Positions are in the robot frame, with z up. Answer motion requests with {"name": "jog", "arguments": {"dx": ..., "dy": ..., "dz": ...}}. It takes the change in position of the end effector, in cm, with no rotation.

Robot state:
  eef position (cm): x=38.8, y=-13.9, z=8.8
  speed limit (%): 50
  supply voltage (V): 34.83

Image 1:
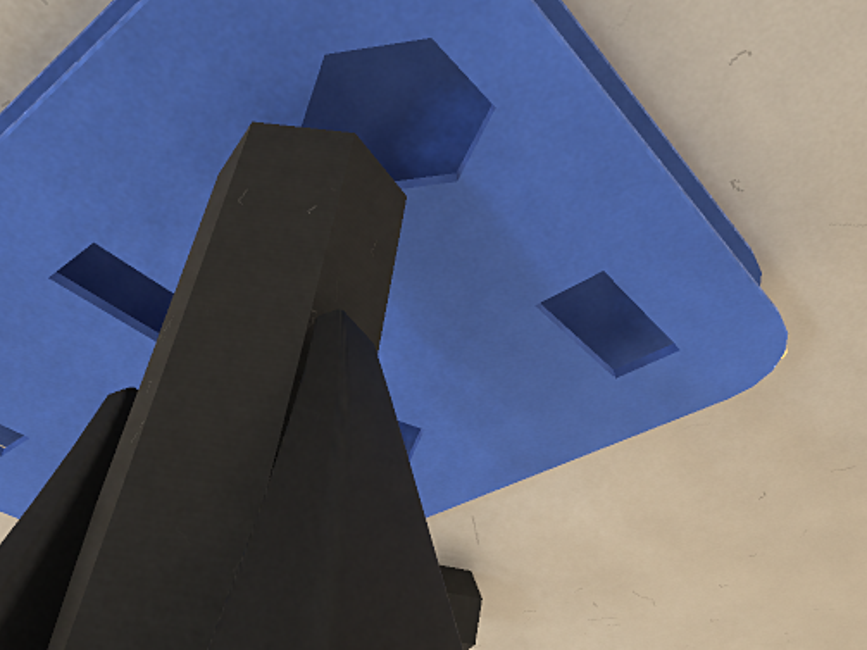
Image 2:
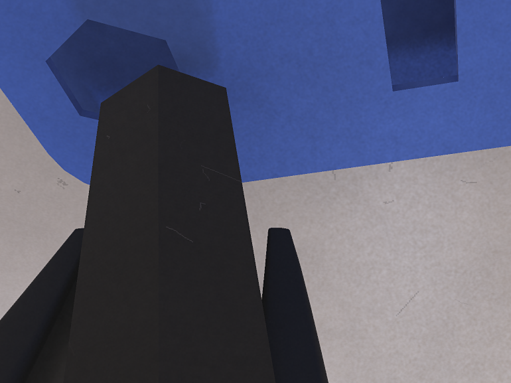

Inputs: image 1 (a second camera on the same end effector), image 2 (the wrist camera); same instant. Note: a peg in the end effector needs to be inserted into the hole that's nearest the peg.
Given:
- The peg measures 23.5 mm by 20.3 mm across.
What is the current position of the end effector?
x=38.8, y=-13.9, z=8.8
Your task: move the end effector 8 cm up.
{"name": "jog", "arguments": {"dx": 0.0, "dy": 0.0, "dz": 8.0}}
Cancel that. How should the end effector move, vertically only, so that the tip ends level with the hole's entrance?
{"name": "jog", "arguments": {"dx": 0.0, "dy": 0.0, "dz": -0.9}}
